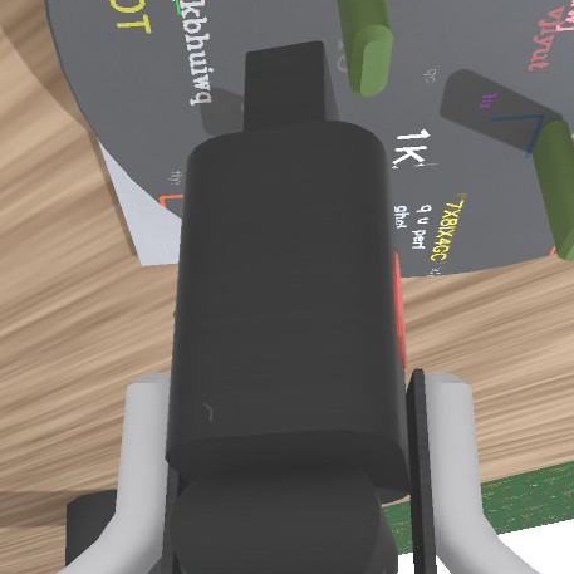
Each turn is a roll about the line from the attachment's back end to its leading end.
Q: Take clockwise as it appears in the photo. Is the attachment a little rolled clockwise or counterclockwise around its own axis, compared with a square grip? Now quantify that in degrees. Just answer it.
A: counterclockwise, 11°

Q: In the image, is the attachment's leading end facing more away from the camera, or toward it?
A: away

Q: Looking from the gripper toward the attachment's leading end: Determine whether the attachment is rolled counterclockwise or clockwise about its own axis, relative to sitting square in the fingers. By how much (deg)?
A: counterclockwise, 11°

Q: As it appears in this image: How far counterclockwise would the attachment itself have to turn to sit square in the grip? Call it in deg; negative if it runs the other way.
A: -11
